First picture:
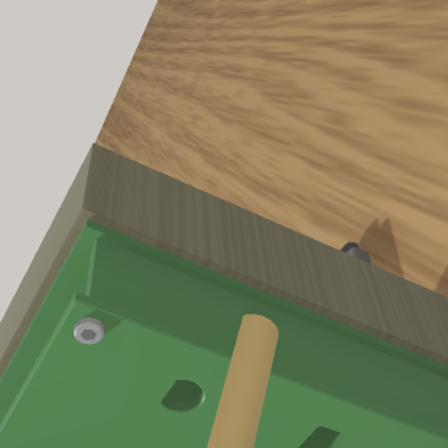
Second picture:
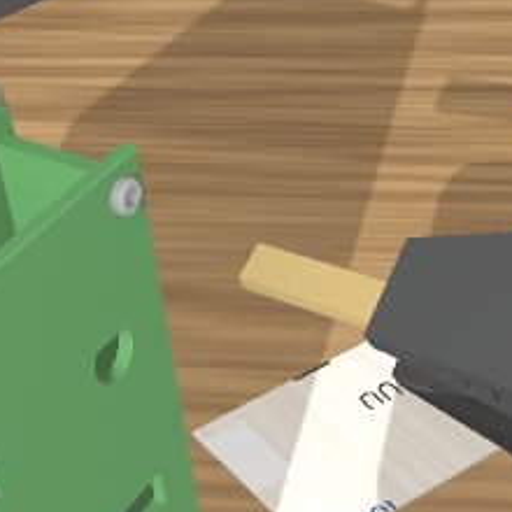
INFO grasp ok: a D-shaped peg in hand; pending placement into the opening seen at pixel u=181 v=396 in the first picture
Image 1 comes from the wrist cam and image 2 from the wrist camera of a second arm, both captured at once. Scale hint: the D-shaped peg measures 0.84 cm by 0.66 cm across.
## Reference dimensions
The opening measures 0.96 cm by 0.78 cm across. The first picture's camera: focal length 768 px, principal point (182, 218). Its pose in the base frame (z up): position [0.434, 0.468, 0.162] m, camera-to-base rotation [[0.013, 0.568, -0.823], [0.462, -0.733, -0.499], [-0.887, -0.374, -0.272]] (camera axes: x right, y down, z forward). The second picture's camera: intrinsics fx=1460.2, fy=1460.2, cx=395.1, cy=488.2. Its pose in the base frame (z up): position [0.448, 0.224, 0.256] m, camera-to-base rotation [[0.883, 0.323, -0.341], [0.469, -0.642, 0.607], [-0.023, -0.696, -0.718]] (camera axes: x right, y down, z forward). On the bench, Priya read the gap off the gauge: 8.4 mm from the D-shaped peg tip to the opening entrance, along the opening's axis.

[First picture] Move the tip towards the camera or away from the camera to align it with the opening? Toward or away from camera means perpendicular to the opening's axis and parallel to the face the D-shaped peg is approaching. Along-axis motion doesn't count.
away
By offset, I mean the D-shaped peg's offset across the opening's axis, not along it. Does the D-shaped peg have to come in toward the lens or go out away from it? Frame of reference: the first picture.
out
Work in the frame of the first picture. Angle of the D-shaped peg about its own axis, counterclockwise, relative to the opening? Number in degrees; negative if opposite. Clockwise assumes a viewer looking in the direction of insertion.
30
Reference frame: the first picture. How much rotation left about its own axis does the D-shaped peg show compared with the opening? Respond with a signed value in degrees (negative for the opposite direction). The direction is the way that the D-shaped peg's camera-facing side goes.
30
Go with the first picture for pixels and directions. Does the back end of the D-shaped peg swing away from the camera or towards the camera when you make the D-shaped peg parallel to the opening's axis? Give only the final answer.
towards
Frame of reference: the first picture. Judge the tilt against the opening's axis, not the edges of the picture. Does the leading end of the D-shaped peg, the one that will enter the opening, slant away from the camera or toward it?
toward
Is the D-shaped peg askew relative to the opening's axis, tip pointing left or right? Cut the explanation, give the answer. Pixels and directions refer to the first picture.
right
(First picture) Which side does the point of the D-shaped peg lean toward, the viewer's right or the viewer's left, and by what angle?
The viewer's right, 16°
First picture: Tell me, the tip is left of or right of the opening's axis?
right
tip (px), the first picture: (256, 330)
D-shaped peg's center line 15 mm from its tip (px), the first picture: (239, 394)
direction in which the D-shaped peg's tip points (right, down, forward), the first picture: [0.26, -0.63, 0.74]
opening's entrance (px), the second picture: (113, 356)
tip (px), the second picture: (256, 266)
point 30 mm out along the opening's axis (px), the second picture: (273, 412)
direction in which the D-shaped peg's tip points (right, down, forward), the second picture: [-0.74, -0.31, 0.59]
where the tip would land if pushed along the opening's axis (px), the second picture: (215, 253)
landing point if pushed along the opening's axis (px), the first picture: (252, 300)
